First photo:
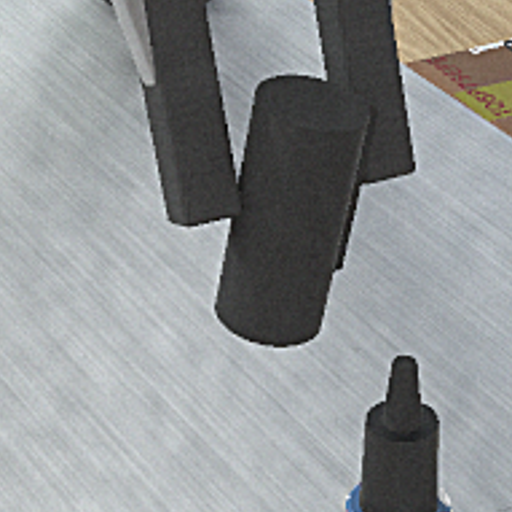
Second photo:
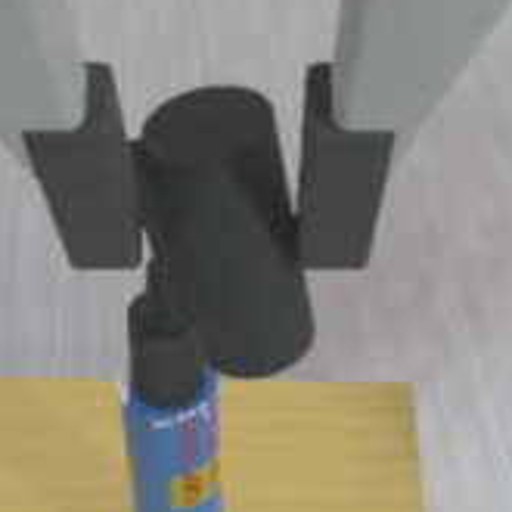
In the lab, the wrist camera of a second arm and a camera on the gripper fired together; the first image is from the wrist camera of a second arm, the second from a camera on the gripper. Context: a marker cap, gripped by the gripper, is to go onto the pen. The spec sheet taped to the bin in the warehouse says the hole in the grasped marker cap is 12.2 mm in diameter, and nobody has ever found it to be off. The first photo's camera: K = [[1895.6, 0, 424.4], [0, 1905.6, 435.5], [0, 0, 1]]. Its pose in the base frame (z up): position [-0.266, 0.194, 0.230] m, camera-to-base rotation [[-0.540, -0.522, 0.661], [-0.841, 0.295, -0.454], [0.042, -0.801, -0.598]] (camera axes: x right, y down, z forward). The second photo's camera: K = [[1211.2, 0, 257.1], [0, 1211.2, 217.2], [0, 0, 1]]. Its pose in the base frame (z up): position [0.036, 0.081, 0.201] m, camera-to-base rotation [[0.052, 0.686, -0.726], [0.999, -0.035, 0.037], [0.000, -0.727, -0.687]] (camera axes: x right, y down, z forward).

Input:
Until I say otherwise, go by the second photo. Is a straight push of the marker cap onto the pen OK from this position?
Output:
Not yet. Tilt the marker cap's upper end 9° right and 5° closer to the camera, pivoting on its leading end. Shift the marker cap 12.8 mm left and 16.2 mm farther from the camera. Then guide it straight on.
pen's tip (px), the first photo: (404, 362)
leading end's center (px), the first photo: (267, 317)
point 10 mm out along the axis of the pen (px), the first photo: (407, 301)
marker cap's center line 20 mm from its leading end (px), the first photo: (293, 194)
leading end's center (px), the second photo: (257, 337)
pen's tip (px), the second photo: (159, 264)
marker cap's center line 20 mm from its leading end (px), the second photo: (229, 219)
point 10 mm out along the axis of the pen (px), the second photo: (154, 212)
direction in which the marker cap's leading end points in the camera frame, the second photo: [0.16, 0.77, 0.62]
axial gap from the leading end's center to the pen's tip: 2.4 mm
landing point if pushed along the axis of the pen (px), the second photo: (257, 349)
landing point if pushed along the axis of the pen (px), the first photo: (268, 331)
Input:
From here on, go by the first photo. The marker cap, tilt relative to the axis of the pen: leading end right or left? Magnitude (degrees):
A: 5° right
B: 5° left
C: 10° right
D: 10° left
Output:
D
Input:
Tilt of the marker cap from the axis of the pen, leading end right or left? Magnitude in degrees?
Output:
10° left
